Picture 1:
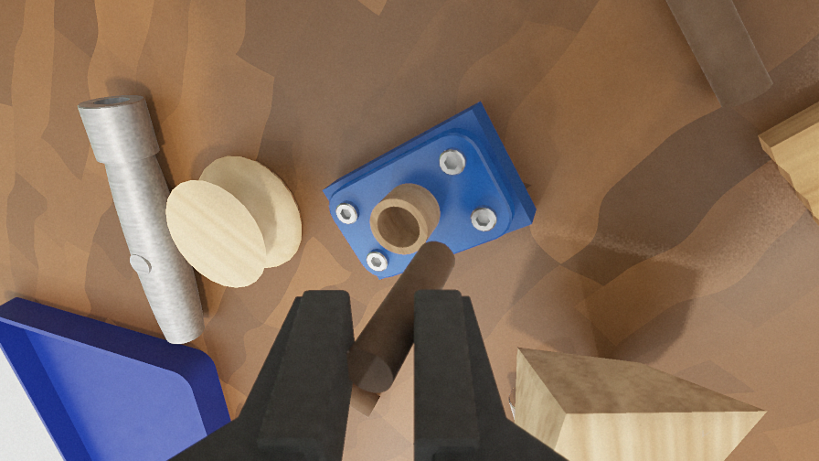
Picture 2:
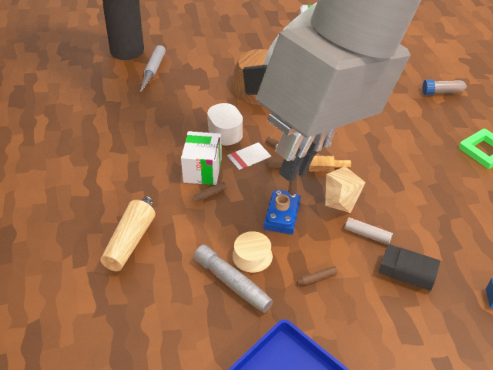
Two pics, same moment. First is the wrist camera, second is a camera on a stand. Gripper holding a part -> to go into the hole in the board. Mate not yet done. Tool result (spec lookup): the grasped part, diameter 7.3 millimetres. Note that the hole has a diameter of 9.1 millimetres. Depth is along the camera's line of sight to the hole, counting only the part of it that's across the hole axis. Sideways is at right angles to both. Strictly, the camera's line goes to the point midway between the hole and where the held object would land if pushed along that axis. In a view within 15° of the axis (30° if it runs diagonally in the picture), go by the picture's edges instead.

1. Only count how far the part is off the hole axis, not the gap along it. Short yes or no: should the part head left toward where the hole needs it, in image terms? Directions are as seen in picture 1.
Yes
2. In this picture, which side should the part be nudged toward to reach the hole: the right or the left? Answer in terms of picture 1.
It should be nudged toward the left.
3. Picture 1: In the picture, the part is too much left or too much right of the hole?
Too much right
